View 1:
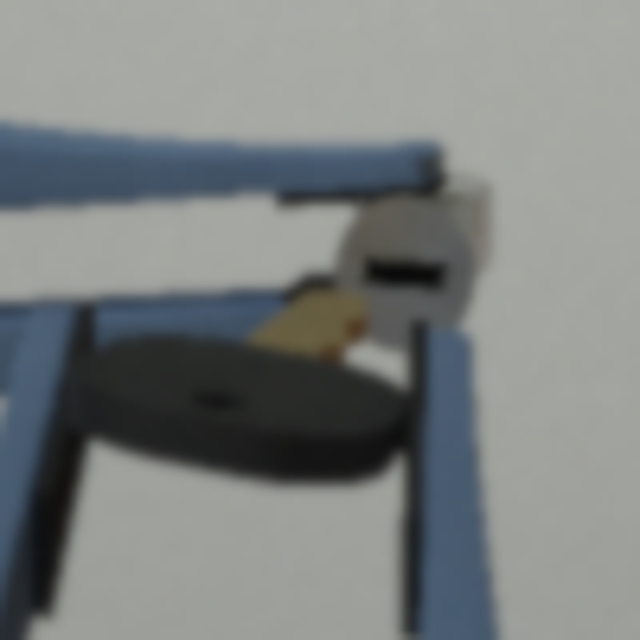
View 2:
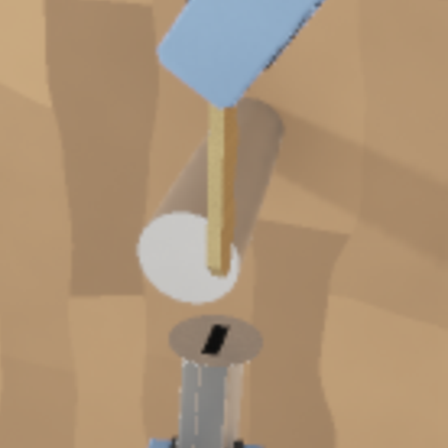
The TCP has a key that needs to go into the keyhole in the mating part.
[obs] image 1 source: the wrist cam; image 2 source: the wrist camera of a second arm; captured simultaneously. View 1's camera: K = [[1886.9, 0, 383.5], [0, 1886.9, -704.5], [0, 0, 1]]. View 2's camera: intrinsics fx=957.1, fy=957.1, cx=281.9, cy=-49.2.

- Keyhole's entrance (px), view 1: (404, 273)
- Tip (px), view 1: (353, 307)
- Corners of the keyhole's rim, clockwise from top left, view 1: (364, 256), (446, 262), (445, 291), (362, 284)
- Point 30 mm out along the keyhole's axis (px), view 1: (378, 344)
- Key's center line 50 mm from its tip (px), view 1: (198, 442)
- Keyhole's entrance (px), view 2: (215, 339)
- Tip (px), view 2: (221, 272)
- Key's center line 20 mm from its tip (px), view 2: (224, 136)
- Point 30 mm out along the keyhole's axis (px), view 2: (229, 136)
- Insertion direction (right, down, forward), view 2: [-0.07, 0.99, 0.14]
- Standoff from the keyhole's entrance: 12 mm
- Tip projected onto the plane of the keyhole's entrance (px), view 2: (215, 354)
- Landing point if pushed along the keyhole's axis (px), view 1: (365, 280)
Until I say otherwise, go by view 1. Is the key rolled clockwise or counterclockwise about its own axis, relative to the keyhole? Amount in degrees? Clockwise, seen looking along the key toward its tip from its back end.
Clockwise, 5°
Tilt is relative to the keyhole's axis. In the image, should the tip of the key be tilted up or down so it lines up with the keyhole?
up
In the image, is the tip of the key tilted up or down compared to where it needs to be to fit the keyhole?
down
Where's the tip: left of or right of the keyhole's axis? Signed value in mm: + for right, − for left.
-4
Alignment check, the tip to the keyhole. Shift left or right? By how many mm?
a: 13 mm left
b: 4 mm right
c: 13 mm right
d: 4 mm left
b
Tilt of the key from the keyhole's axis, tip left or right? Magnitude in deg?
Right, 6°
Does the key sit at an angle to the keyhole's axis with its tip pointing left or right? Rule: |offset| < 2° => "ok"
Right
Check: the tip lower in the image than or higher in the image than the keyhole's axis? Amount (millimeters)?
Lower, 1 mm
